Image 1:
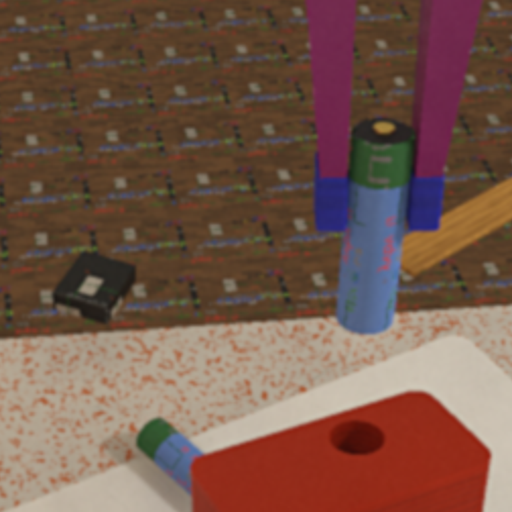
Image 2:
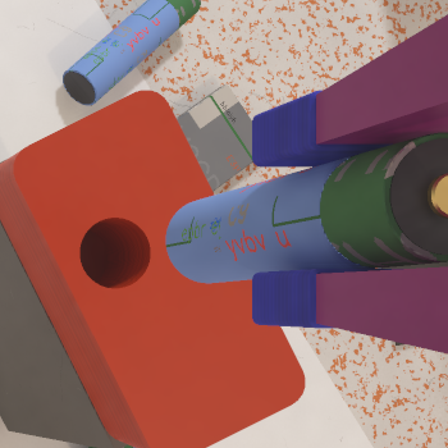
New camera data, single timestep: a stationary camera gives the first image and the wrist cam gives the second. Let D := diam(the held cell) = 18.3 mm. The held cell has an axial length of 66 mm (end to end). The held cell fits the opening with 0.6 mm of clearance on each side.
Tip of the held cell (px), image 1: [364, 319]
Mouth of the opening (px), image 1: [357, 437]
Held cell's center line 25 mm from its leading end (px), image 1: [371, 251]
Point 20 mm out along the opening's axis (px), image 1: [360, 390]
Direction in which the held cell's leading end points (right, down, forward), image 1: [0.00, 0.77, 0.63]
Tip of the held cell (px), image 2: [206, 241]
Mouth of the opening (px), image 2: [115, 253]
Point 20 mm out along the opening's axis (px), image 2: [145, 248]
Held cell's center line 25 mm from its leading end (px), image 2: [275, 228]
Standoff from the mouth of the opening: 48.9 mm
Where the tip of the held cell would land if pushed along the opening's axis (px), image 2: [119, 253]
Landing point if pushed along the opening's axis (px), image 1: [356, 439]
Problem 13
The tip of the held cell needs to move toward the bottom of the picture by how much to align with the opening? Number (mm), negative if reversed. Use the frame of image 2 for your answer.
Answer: -0.3
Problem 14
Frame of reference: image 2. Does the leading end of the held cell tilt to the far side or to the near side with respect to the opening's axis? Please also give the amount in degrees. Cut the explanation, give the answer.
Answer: 2° to the near side
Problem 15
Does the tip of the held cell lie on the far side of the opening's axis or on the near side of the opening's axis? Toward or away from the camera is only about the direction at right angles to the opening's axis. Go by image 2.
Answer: Far side
